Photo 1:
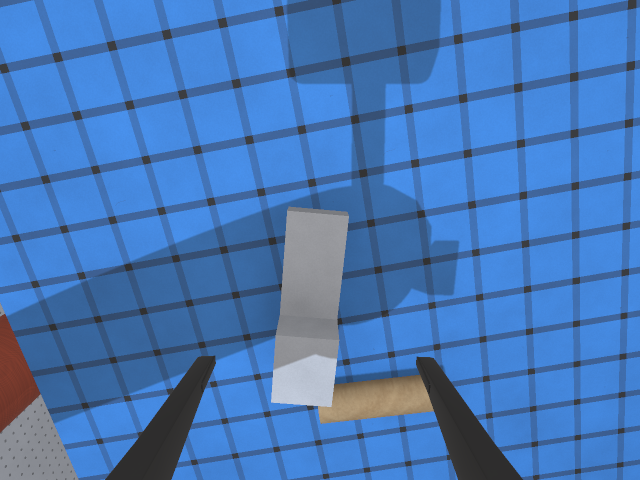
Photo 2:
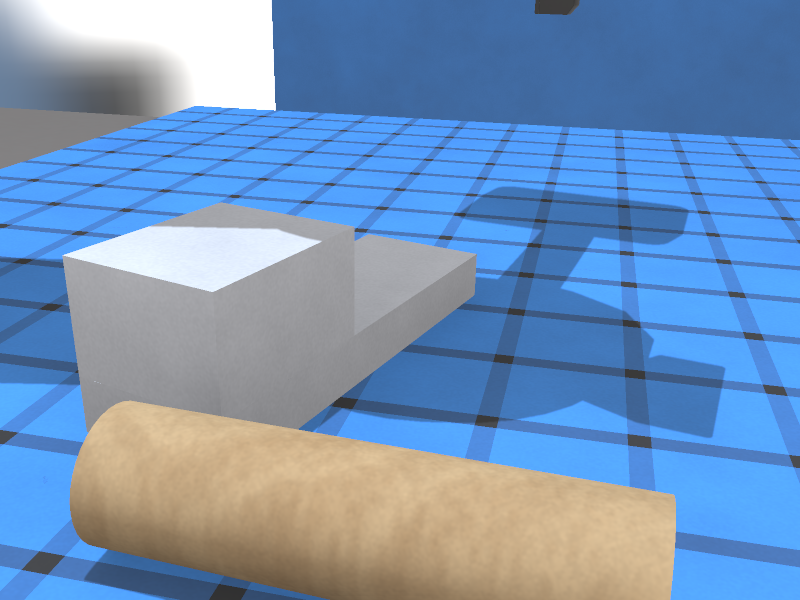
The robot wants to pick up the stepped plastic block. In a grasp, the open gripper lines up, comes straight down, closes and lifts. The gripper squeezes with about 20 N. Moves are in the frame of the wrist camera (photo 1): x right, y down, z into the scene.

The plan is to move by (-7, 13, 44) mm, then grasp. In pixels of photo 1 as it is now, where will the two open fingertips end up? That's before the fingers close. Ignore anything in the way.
(223, 359) and (383, 360)

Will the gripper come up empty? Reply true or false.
true
